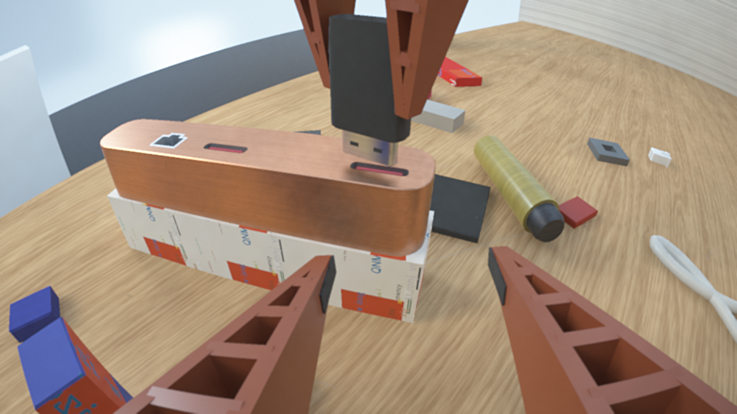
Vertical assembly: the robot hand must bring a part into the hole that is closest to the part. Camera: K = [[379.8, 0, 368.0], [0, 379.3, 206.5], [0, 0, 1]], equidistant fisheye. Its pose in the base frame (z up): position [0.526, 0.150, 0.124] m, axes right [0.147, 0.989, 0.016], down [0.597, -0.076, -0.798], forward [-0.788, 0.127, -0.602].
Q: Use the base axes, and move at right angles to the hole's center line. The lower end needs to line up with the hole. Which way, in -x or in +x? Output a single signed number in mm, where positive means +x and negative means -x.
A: 1.1
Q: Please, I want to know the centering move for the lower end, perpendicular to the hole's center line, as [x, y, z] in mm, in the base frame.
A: [1.1, 3.2, 0.0]
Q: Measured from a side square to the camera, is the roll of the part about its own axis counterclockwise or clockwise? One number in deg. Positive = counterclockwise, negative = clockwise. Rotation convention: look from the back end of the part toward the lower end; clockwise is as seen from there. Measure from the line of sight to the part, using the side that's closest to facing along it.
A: -29.4
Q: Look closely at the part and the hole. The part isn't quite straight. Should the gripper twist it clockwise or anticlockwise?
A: anticlockwise
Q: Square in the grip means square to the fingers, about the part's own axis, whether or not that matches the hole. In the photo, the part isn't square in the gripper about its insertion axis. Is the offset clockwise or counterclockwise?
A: Counterclockwise
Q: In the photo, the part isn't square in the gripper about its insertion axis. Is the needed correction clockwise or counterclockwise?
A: Clockwise
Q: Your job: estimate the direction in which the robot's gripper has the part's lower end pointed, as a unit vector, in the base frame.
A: [0.00, 0.00, -1.00]
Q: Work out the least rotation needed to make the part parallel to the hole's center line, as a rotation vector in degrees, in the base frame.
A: [0, 0, 0]
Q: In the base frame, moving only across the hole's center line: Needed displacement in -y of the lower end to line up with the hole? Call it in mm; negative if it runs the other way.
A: -3.2
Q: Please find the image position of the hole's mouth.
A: (379, 168)
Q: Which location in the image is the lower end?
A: (369, 156)
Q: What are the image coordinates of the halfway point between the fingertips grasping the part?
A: (368, 98)
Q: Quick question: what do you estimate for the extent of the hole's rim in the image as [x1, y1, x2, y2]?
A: [350, 161, 408, 176]
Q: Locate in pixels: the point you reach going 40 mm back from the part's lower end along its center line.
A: (371, 29)
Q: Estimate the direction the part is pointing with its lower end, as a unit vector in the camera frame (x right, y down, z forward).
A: [-0.02, 0.80, 0.60]
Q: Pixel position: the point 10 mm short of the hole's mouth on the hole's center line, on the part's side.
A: (380, 140)
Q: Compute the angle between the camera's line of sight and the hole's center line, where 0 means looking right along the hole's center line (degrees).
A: 58.8°
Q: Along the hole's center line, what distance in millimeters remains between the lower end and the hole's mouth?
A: 4.0 mm
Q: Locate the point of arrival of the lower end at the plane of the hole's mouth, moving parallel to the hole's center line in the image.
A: (368, 167)
